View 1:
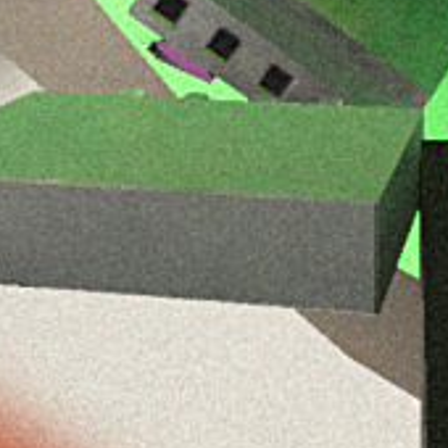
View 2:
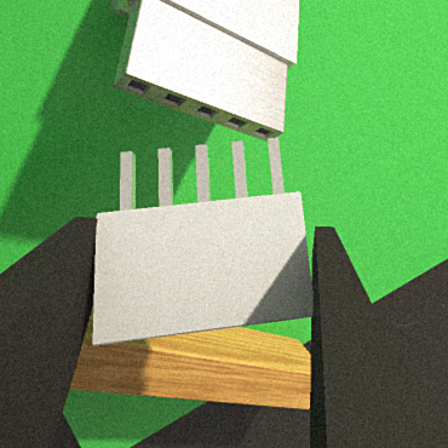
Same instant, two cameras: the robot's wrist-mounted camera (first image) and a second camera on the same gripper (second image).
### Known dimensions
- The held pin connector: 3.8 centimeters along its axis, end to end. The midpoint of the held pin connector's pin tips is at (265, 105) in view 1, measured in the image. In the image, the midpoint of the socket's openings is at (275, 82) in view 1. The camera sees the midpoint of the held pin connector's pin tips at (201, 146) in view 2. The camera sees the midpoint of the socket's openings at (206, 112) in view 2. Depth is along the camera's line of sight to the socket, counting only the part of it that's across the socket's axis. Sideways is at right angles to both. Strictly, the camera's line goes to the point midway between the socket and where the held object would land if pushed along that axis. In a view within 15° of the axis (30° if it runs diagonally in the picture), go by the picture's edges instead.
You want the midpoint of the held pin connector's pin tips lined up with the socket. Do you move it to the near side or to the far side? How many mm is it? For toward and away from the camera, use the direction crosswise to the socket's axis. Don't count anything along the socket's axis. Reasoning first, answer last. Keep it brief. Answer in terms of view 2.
View 2: leading end at (201, 146), socket at (206, 112)
View 1: leading end at (265, 105), socket at (275, 82)
Let g be the gap along the axis, d the offset away from view 2's camera, and s the offset to the right in view 2
s ≈ 0.0 mm
In view 2 it looks 7.8 mm out along the axis: 0.89 g + 0.46 d = 7.8
In view 1 it looks 2.9 mm out along the axis: 0.33 g - 0.92 d + 0.2 s = 2.9
Solving: g = 8.8 mm, d = 0.0 mm
Answer: 0.0 mm
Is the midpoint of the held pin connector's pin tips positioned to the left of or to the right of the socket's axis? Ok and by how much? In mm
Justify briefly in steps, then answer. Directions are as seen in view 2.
Leading end at (201, 146), socket at (206, 112)
Gap along the axis ≈ 8.8 mm
Pushed straight in, it lands at (206, 112)
Its miss has a component of 0.1 px left
Scale that way ≈ 4.46 px/mm
Offset = 0.1 / 4.46 = 0.0 mm
Answer: 0.0 mm
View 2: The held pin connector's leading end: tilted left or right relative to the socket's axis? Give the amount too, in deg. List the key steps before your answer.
Leading end at (201, 146)
30 mm back along its center line: (208, 285)
If it were straight, that would be at (183, 285)
The difference has a component of 24.8 px right
At about 5.14 px/mm, that's 24.8 / 5.14 = 4.8 mm
Its rear end leans asin(4.8 / 30) = 9° that way, so its leading end points left
Answer: 9° left
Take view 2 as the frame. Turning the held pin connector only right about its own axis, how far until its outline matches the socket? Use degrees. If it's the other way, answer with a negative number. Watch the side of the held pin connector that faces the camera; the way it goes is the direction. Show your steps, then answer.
Across its leading end, its midline runs from (122, 154) to (278, 139)
Matched to the socket, that would run from (122, 134) to (264, 156)
So it's rolled about 37° left
Answer: 37
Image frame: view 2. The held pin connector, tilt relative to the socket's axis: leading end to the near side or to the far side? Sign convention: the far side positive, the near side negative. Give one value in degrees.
-1
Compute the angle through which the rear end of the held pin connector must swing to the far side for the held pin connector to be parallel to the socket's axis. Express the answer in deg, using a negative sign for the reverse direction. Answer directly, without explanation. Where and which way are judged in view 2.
-1
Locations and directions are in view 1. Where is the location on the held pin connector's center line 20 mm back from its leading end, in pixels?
(201, 161)
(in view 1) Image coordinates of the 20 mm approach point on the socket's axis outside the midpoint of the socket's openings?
(248, 140)
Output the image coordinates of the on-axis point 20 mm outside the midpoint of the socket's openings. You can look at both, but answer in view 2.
(195, 194)
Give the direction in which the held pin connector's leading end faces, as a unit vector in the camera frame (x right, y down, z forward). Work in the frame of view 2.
[-0.12, -0.94, 0.31]
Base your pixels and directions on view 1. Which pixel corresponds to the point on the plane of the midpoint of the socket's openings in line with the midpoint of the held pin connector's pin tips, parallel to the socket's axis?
(275, 82)
